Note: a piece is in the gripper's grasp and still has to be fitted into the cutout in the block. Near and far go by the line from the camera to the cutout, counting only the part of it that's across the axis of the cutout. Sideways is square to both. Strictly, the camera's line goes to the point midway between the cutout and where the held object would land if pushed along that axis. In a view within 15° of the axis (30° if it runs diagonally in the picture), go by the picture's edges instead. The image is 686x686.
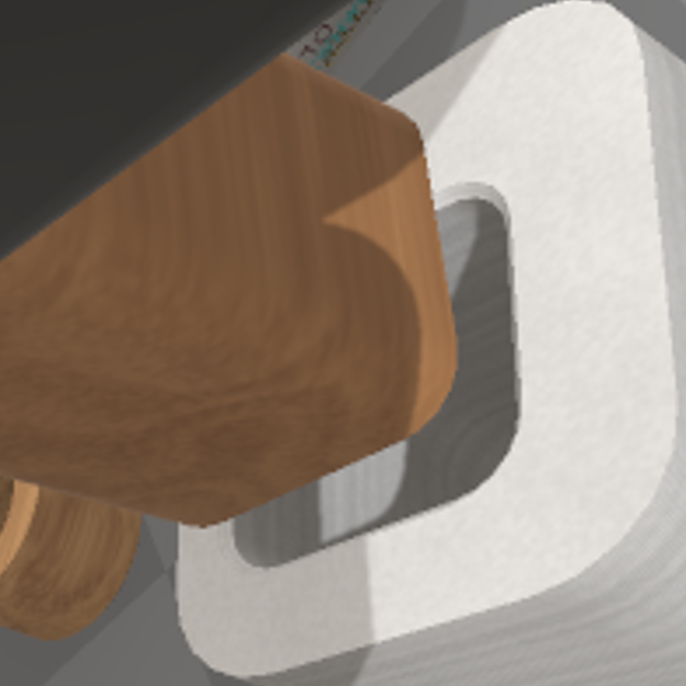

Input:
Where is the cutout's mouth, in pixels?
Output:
(351, 386)
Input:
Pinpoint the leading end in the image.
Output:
(283, 329)
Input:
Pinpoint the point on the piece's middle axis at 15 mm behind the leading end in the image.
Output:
(153, 280)
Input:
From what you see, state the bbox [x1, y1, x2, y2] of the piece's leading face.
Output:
[141, 80, 468, 546]
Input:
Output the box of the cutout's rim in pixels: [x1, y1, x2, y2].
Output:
[224, 167, 513, 580]
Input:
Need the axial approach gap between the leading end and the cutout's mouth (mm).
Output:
13
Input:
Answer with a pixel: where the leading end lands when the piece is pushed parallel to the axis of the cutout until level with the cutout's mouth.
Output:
(387, 384)
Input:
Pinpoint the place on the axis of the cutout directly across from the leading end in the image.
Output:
(248, 333)
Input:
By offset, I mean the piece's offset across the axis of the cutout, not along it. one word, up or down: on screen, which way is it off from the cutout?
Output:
up
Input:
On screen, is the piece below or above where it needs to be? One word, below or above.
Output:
above
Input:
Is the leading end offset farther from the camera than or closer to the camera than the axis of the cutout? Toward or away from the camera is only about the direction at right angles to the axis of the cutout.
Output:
Closer
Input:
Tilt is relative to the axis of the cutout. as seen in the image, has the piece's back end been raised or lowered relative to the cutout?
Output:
it's been lowered.
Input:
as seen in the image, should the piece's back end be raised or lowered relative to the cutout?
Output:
it should be raised.
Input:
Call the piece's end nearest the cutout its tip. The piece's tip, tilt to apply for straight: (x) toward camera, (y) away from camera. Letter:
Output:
x
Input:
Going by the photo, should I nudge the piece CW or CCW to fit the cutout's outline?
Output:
Nudge it 2° CW.
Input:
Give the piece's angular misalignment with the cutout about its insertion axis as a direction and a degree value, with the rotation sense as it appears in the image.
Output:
anticlockwise 2 deg
